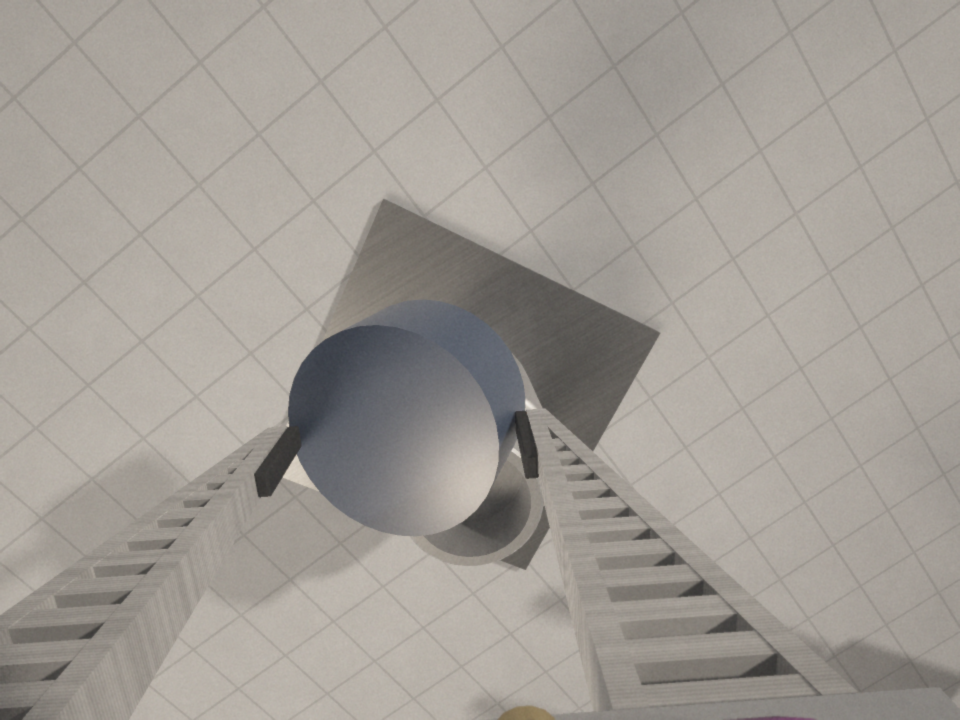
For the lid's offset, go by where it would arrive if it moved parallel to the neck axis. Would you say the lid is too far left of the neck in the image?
Yes

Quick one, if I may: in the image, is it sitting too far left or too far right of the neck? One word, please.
left

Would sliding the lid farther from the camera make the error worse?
No

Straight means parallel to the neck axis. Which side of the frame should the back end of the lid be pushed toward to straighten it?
Right

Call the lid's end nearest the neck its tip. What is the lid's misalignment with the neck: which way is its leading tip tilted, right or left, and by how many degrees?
Right, 20 degrees
